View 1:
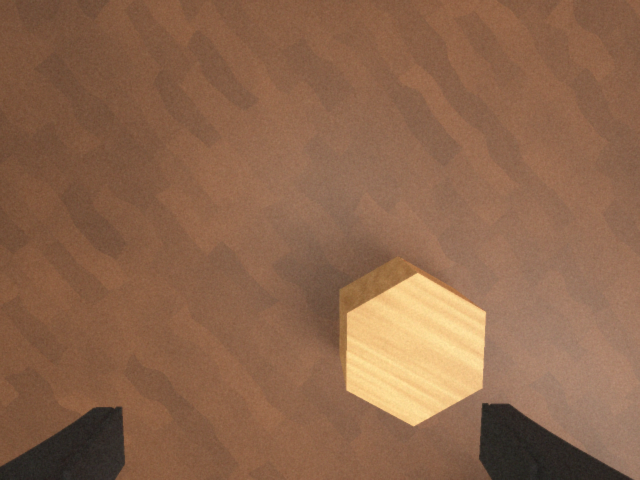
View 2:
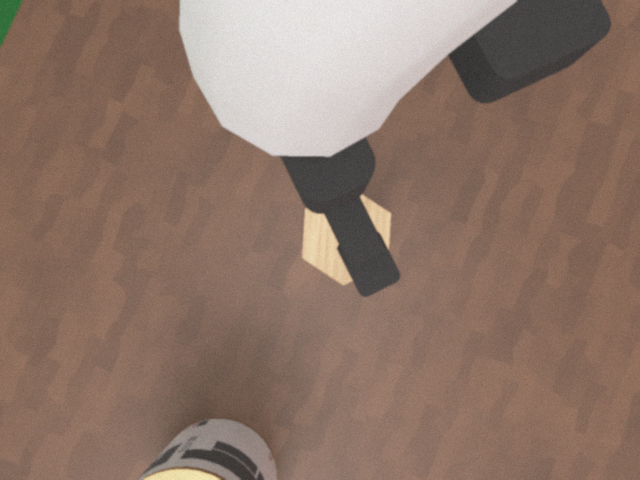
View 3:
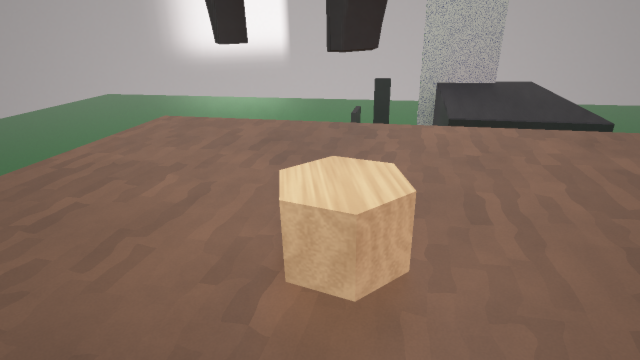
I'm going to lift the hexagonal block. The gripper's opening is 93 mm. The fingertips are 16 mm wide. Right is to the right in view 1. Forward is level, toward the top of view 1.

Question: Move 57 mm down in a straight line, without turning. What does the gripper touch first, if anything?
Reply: The hexagonal block
